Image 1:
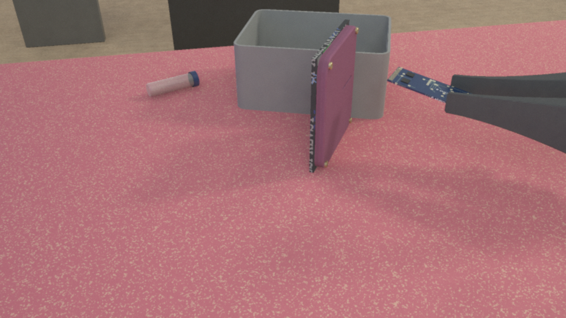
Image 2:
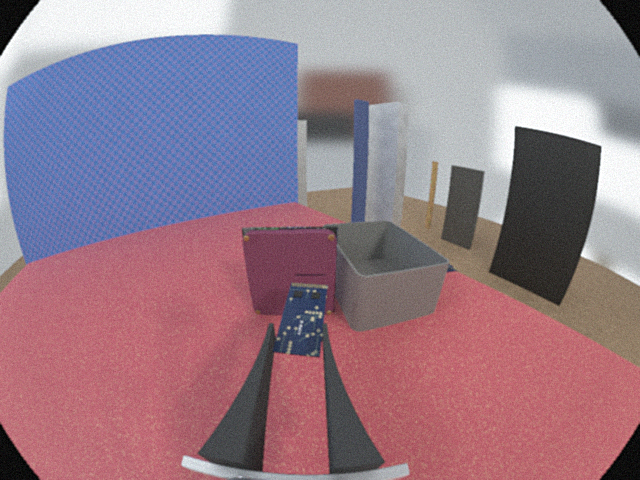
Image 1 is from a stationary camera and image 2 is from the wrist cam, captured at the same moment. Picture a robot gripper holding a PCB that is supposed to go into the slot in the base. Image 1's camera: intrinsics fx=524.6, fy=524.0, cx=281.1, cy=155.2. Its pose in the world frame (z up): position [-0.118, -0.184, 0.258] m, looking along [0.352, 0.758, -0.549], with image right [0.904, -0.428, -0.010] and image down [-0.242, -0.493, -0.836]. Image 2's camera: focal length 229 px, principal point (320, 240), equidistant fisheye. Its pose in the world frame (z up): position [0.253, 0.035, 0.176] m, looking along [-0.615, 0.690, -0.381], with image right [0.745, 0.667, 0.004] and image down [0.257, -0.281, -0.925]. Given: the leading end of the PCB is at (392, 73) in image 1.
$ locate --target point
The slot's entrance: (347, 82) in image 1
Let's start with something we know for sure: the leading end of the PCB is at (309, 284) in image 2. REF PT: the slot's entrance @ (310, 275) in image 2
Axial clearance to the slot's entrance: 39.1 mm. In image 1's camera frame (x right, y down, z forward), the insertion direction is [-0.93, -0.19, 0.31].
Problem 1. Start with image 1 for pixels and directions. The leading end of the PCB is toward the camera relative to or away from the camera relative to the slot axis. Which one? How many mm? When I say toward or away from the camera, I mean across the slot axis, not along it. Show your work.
Image 1: tip at (392, 73), slot at (347, 82)
Image 2: tip at (309, 284), slot at (310, 275)
Let g be the gap along the axis, d the offset away from image 1's camera, and s the offset downward in image 1
s ≈ -13.0 mm
In image 1 it looks 36.8 mm out along the axis: 0.98 g + 0.21 d = 36.8
In image 2 it looks -0.7 mm across the axis (right is positive): 0.92 d - 0.4 s = -0.7
Solving: g = 38.9 mm, d = -6.4 mm
Answer: 6.4 mm toward
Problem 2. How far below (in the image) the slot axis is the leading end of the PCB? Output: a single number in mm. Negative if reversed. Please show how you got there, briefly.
Tip at (392, 73), slot at (347, 82)
Gap along the axis ≈ 39.1 mm
Pushed straight in, it lands at (348, 67)
Its miss has a component of 14.9 px up in the image
Scale that way ≈ 1.15 px/mm
Offset = 14.9 / 1.15 = 13.0 mm
Answer: -13.0
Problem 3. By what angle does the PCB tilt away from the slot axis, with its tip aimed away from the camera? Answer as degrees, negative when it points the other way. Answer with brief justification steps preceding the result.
If it were straight, the PCB would be seen about 82° from end-on
It's seen about 80° from end-on
Its back end leans 82 - 80 = 2° toward the camera, so its tip points away from the camera
Answer: 2
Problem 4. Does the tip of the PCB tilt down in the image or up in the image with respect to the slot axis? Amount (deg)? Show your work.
Tip at (392, 73)
30 mm back along its center line: (426, 86)
If it were straight, that would be at (428, 78)
The difference has a component of 7.7 px down in the image
At about 1.22 px/mm, that's 7.7 / 1.22 = 6.3 mm
Its back end leans asin(6.3 / 30) = 12° that way, so its tip points up in the image
Answer: 12° up
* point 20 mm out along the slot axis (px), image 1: (369, 85)
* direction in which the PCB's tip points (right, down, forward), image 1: [-0.87, -0.39, 0.30]
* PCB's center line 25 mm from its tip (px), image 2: (304, 307)
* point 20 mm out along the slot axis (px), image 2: (310, 286)
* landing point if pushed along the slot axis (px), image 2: (309, 262)
